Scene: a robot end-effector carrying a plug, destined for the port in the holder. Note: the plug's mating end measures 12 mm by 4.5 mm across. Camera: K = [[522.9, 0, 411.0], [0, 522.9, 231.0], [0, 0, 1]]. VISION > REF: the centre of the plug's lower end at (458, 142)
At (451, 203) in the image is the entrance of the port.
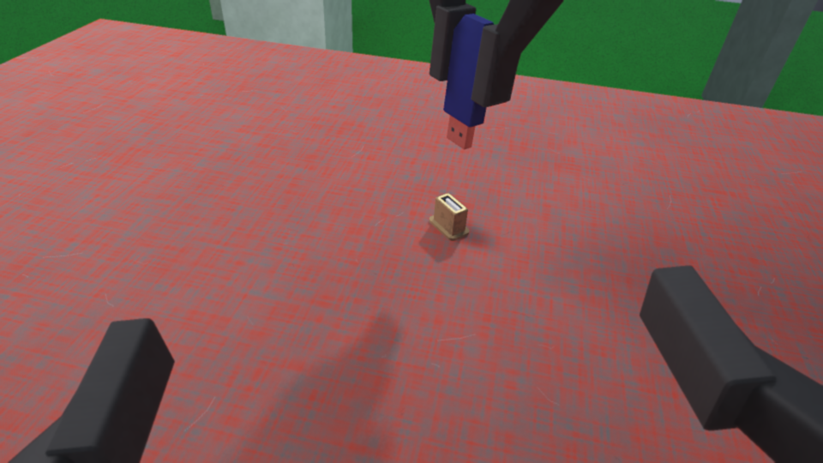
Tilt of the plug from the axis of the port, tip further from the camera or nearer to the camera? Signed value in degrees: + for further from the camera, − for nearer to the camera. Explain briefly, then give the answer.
If it were straight, the plug would be seen about 60° from end-on
It's seen about 62° from end-on
Its top leans 62 - 60 = 2° further from the camera, so its tip points nearer to the camera
Answer: -2
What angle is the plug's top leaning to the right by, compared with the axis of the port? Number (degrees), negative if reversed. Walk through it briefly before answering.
Tip at (458, 142)
50 mm back along its center line: (478, 24)
If it were straight, that would be at (472, 25)
The difference has a component of 5.0 px to the right
At about 2.69 px/mm, that's 5.0 / 2.69 = 1.9 mm
Its top leans asin(1.9 / 50) = 2° that way, so its tip points to the left
Answer: 2
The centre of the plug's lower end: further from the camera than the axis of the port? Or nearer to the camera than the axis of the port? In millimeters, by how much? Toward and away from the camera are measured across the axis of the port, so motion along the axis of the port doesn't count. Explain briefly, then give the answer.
Tip at (458, 142), port at (451, 203)
Gap along the axis ≈ 32.6 mm
Pushed straight in, it lands at (451, 203)
Its miss has a component of 0.0 px nearer to the camera
Scale that way ≈ 1.25 px/mm
Offset = 0.0 / 1.25 = 0.0 mm
Answer: 0.0 mm
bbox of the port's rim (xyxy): [439, 194, 463, 211]
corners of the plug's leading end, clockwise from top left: (446, 138), (453, 135), (471, 147), (464, 150)
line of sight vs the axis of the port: 54°
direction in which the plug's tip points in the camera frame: [-0.09, 0.78, 0.62]
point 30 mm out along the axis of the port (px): (458, 147)
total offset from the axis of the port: 0.0 mm
